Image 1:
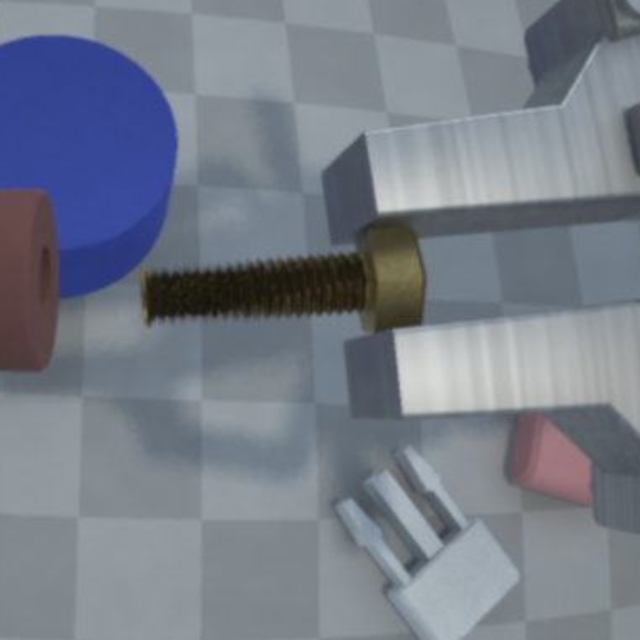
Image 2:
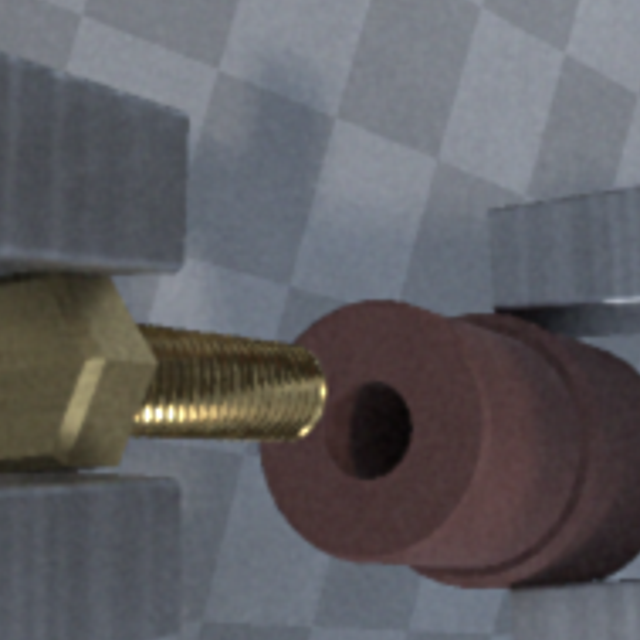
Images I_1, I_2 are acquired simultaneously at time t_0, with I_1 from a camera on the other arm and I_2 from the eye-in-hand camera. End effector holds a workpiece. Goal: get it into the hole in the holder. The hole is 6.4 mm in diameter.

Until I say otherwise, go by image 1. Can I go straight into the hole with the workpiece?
Not yet. Swing the workpiece's tail end 4° down in the image, pivoting on its tip. Shift the workpiece 2 mm up in the image and 1 mm toward the camera. Then push it straight in.
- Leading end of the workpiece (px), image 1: x=143, y=297
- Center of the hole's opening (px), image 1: x=45, y=280
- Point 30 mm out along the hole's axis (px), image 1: x=371, y=280
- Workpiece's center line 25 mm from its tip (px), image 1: x=409, y=279
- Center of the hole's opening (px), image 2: x=367, y=430
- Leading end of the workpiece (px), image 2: x=286, y=392
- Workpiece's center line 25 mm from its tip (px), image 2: x=13, y=371
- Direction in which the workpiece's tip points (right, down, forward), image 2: [0.38, 0.03, 0.92]
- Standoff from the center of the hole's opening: 9 mm
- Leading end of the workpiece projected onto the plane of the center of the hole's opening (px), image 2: x=358, y=407
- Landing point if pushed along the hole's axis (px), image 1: x=46, y=297
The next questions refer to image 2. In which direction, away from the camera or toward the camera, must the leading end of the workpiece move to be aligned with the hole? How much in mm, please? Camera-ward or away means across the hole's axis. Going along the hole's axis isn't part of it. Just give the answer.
Toward, 1 mm
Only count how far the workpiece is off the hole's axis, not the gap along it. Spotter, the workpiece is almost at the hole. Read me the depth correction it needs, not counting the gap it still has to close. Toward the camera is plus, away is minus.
+1 mm
